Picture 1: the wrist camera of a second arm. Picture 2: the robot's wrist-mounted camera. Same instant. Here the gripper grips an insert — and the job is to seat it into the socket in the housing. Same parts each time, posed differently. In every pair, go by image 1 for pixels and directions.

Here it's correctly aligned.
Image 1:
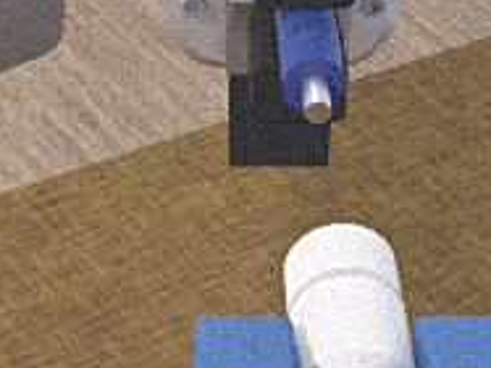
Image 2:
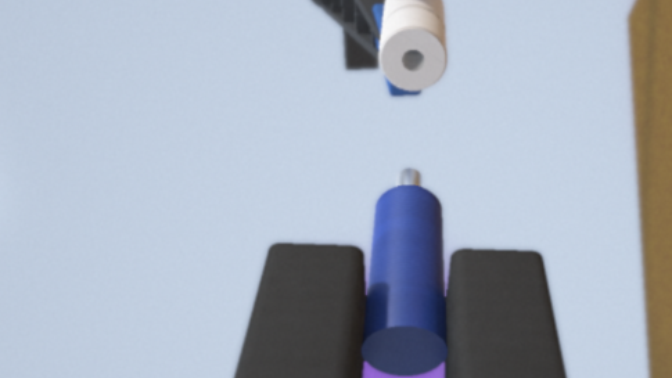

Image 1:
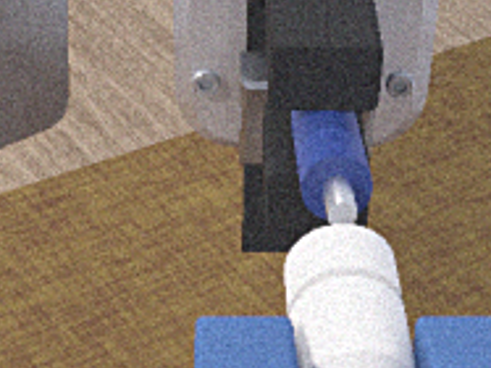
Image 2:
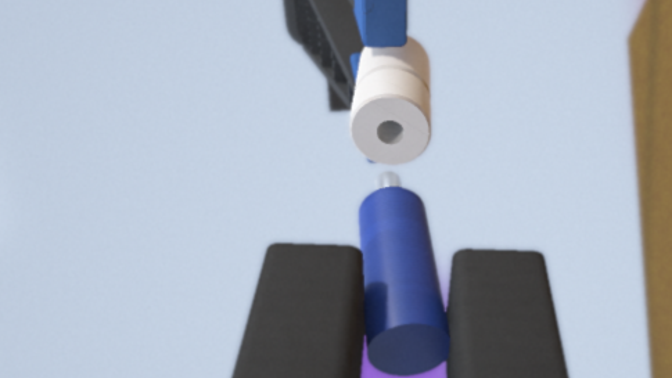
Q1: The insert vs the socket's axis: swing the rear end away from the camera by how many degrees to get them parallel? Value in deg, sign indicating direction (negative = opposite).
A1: -7

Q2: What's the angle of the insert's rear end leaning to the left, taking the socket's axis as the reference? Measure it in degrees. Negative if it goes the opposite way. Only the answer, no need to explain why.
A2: 1

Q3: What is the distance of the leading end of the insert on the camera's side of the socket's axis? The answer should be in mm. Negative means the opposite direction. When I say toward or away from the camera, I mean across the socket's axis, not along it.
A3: 0
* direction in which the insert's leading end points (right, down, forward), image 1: [0.00, 0.53, -0.85]
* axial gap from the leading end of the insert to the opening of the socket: 11 mm

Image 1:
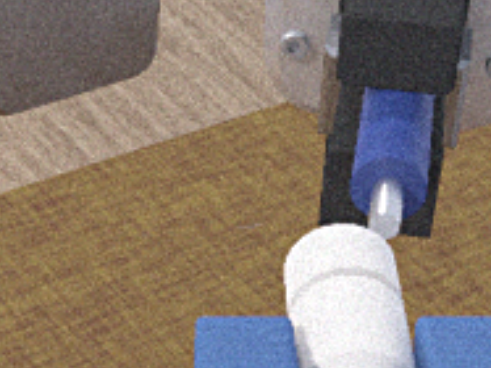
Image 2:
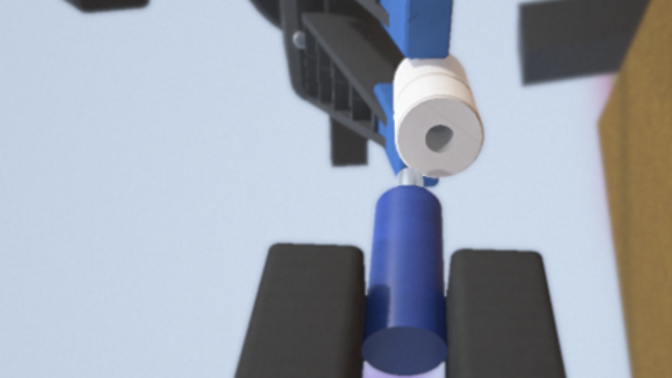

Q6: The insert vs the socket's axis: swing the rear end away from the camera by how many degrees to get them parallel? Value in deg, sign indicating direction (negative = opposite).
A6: 0

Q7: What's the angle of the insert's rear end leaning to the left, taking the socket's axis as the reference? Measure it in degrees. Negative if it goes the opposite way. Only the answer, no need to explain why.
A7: -10

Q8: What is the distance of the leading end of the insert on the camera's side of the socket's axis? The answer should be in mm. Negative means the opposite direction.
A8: 3
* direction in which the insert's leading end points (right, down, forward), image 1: [-0.17, 0.64, -0.75]
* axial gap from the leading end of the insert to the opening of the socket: 2 mm
